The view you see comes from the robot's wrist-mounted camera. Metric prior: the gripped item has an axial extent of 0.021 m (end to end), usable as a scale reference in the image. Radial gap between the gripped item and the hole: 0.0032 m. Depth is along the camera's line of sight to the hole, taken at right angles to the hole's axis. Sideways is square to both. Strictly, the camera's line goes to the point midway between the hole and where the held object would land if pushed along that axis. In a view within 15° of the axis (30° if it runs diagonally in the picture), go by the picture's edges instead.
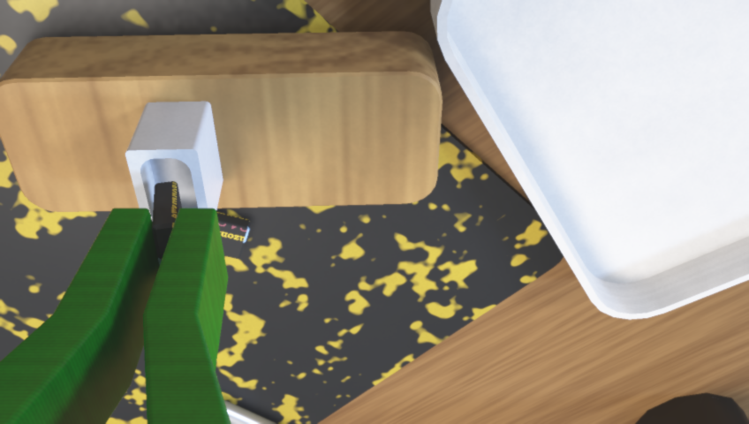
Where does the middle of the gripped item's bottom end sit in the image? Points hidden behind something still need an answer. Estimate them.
[170, 207]

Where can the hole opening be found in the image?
[170, 194]

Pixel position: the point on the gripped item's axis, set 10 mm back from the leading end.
[170, 229]

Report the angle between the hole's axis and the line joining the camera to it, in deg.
39.2 degrees

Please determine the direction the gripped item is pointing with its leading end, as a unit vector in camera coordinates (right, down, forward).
[-0.23, -0.48, 0.84]

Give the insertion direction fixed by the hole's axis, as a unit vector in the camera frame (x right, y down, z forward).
[-0.04, -0.62, 0.78]

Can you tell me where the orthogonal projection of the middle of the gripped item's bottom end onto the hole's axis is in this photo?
[168, 201]

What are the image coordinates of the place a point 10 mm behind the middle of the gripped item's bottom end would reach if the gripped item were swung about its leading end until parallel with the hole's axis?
[162, 235]

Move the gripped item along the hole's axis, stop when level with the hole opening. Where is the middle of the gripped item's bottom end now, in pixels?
[172, 200]

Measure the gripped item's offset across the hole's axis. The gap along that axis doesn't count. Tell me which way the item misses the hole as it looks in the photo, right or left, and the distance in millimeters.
Right, 1 millimeter

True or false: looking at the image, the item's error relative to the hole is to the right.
True

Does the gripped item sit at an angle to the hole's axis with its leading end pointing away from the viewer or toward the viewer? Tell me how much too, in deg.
Away, 12.2 degrees

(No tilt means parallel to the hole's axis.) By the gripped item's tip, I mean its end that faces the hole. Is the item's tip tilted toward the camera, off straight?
No.

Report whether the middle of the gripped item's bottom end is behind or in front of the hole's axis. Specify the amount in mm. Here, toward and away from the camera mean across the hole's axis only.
Behind, 2 mm

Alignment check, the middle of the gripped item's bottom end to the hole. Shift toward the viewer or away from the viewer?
Toward

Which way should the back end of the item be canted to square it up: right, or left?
It should be canted left.

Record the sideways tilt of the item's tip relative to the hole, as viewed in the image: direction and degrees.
Left, 7.2°

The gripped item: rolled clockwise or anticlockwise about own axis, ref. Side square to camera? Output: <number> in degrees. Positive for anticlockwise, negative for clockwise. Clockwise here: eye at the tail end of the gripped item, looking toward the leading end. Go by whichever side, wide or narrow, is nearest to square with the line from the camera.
+9.7
